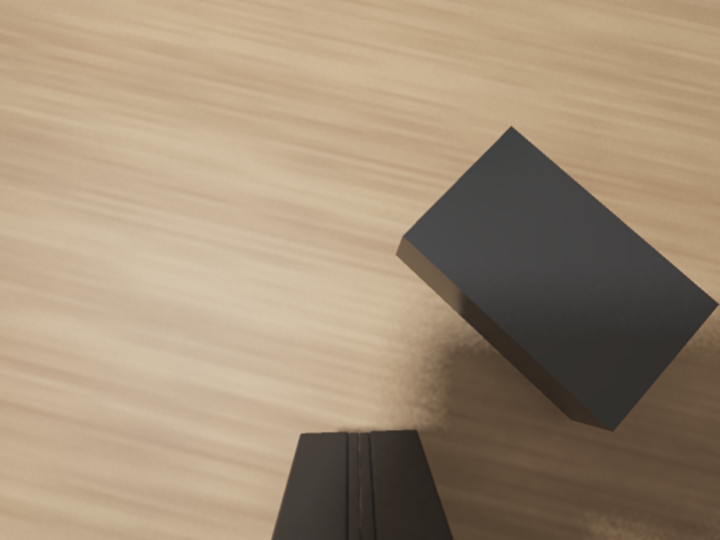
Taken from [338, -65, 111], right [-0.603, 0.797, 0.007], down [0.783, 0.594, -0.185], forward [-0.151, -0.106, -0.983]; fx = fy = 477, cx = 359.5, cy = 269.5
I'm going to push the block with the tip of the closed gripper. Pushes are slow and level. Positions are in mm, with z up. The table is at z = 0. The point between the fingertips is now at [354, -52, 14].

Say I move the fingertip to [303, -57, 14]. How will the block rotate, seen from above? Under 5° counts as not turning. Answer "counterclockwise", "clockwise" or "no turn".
clockwise
